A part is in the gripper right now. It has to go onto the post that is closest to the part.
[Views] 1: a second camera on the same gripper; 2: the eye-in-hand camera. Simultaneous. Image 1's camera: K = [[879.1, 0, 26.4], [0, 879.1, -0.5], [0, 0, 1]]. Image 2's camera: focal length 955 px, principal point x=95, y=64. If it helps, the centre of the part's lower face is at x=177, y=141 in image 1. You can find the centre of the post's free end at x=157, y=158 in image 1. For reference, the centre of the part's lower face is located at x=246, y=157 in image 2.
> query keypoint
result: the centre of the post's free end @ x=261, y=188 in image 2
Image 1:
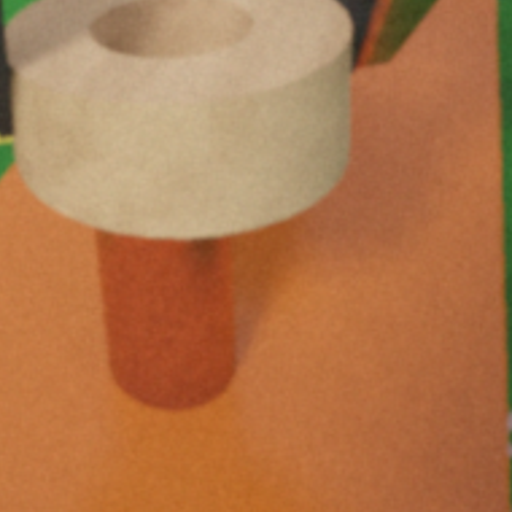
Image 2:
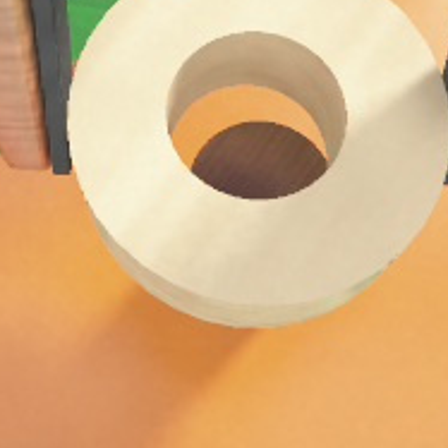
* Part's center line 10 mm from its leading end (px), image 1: x=172, y=56
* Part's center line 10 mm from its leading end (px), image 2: x=253, y=125
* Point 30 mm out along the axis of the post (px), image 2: x=293, y=70
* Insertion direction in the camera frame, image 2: [0.07, 0.42, 0.90]
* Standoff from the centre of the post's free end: 3.1 mm
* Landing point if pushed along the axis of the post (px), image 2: x=244, y=167
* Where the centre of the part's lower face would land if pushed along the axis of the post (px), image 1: x=178, y=166

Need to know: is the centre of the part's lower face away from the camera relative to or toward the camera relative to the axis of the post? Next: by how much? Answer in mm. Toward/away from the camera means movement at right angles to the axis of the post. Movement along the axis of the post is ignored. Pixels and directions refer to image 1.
Toward, 1.7 mm

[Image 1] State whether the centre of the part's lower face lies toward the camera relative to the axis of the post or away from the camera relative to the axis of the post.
Toward

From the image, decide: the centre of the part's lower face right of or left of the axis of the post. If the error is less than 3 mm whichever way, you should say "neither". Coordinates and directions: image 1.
neither

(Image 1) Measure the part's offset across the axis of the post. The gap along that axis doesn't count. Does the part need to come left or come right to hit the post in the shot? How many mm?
Left, 2.3 mm

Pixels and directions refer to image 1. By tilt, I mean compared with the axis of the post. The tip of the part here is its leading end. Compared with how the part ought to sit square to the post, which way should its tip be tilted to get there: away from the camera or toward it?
Away from the camera
